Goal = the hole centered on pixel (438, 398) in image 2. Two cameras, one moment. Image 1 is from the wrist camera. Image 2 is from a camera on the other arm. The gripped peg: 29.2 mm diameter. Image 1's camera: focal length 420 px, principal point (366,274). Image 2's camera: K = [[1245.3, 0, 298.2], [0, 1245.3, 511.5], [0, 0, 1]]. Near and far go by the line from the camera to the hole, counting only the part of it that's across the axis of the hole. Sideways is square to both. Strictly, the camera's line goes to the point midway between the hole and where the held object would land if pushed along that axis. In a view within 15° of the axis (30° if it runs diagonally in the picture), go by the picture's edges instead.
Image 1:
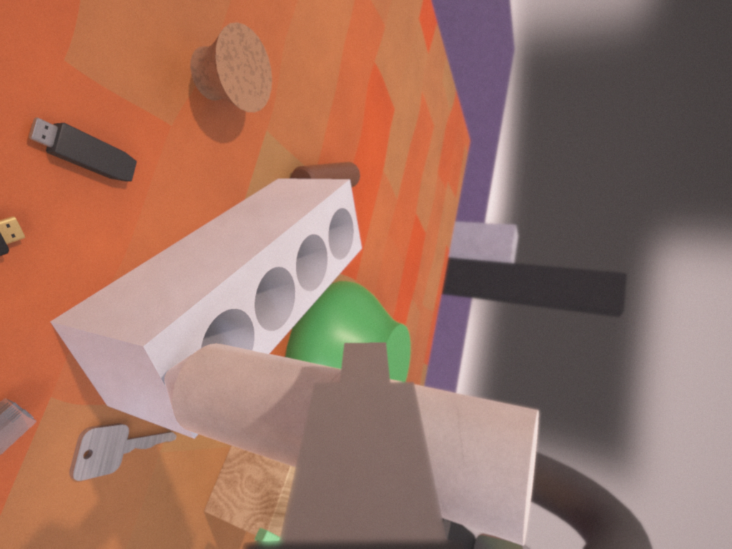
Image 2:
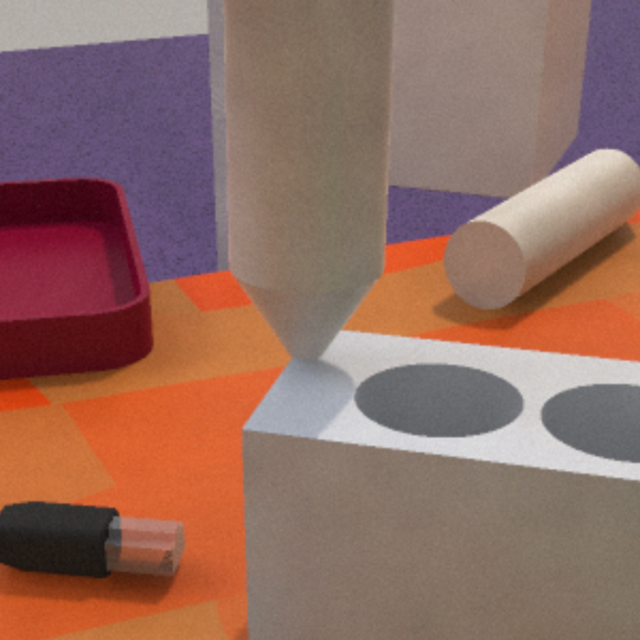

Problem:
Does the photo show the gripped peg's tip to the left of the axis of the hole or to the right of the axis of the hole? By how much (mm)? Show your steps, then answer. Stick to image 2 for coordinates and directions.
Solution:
Tip at (305,352), hole at (438,398)
Gap along the axis ≈ 1.7 mm
Pushed straight in, it lands at (305,360)
Its miss has a component of 133.7 px to the left
Scale that way ≈ 5.28 px/mm
Offset = 133.7 / 5.28 = 25.3 mm
Answer: Left, 25.3 mm

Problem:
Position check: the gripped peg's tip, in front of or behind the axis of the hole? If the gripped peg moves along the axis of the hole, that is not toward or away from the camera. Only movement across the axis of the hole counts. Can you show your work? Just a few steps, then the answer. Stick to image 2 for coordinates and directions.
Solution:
Image 2: tip at (305,352), hole at (438,398)
Image 1: tip at (172,377), hole at (229,345)
Let g be the gap along the axis, d the offset away from image 2's camera, and s the offset to the right in image 2
s ≈ -25.3 mm
In image 2 it looks 7.6 mm out along the axis: 0.9 g + 0.43 d + 0.03 s = 7.6
In image 1 it looks -15.6 mm out along the axis: 0.75 g - 0.58 d + 0.31 s = -15.6
Solving: g = 1.8 mm, d = 15.7 mm
Answer: Behind

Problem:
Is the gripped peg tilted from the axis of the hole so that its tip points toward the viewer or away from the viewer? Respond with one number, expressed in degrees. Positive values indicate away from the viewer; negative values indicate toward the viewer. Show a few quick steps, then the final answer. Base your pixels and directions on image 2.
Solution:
If it were straight, the gripped peg would be seen about 66° from end-on
It's seen about 67° from end-on
Its rear end leans 67 - 66 = 1° away from the viewer, so its tip points toward the viewer
Answer: -1

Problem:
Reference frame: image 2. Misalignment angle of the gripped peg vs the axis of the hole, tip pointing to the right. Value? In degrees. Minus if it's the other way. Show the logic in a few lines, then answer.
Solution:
Tip at (305,352)
50 mm back along its center line: (308,86)
If it were straight, that would be at (305,87)
The difference has a component of 3.1 px to the right
At about 5.73 px/mm, that's 3.1 / 5.73 = 0.5 mm
Its rear end leans asin(0.5 / 50) = 1° that way, so its tip points to the left
Answer: -1
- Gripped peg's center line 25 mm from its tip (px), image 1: (225,391)
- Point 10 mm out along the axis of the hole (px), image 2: (441,348)
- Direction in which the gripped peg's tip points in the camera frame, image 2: [-0.01, 0.87, 0.50]
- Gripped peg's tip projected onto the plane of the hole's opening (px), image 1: (169,376)
